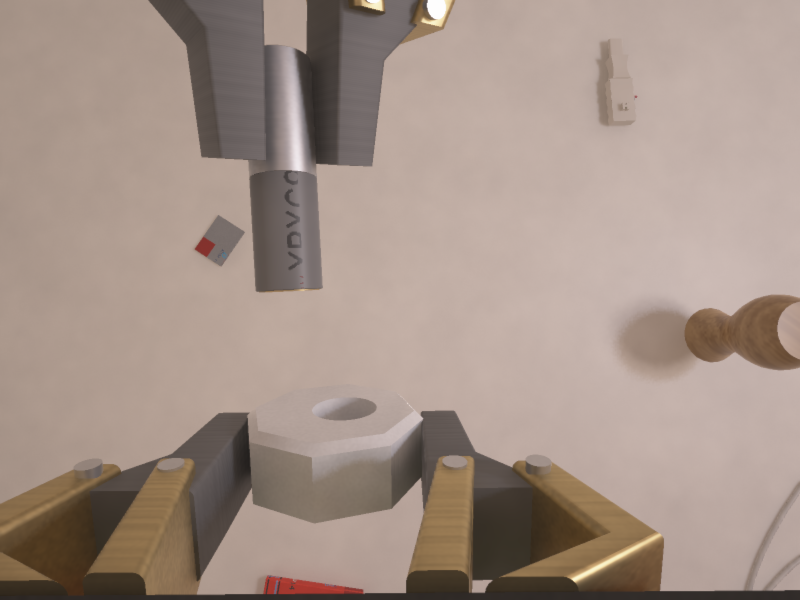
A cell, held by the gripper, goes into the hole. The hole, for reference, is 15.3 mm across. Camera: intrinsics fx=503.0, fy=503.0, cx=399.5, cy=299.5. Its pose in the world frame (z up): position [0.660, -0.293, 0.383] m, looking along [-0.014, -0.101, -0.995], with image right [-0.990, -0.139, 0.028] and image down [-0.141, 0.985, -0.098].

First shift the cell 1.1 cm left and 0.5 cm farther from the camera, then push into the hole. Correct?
No. That move goes the wrong way. Swing the cell's tail end 8° closer to the camera, pivoting on its tip. Shift the cell 1.1 cm right and 0.5 cm farther from the camera. Then push it straight in.
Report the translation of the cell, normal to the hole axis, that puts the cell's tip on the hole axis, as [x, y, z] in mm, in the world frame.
[-10.3, -3.1, -5.9]
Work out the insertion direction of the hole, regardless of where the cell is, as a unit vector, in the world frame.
[-0.15, 0.96, -0.24]
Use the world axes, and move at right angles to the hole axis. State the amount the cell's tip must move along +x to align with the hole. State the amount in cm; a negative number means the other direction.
-1.0
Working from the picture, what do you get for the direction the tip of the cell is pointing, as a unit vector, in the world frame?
[-0.19, 0.97, -0.12]
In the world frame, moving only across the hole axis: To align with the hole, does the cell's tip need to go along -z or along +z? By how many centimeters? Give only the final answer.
-z, 0.6 cm
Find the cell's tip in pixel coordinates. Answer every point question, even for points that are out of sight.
x=289, y=291
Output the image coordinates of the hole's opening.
x=344, y=408
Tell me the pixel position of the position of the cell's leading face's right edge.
x=322, y=289
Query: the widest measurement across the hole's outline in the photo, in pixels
64 px
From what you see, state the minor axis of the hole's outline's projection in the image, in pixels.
23 px
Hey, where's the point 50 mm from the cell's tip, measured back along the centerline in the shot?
x=277, y=59
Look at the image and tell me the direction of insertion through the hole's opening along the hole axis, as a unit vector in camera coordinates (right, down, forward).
[0.01, 0.99, 0.15]
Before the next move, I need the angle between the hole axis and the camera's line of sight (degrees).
70°
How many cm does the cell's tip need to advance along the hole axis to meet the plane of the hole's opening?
2.9 cm
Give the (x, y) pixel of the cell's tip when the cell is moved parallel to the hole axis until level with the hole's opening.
x=295, y=418
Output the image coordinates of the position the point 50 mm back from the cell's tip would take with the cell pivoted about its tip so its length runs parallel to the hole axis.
x=279, y=46
